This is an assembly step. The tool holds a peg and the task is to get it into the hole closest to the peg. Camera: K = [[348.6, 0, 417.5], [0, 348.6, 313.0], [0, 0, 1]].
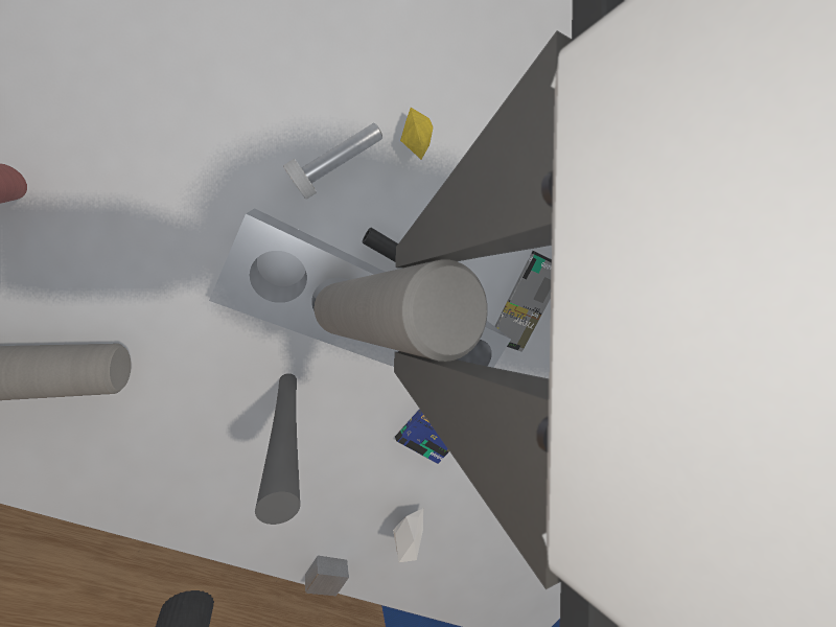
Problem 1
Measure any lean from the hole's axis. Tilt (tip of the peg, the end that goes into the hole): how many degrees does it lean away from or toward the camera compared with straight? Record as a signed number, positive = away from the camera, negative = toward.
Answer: 15.8°

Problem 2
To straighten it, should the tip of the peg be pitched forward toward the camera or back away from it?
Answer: The tip should be pitched forward toward the camera.

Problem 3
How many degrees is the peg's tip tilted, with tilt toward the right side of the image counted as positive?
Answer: -15.5°

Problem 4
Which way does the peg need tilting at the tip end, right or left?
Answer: Right

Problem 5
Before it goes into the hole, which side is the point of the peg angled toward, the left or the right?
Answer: It's angled toward the left.
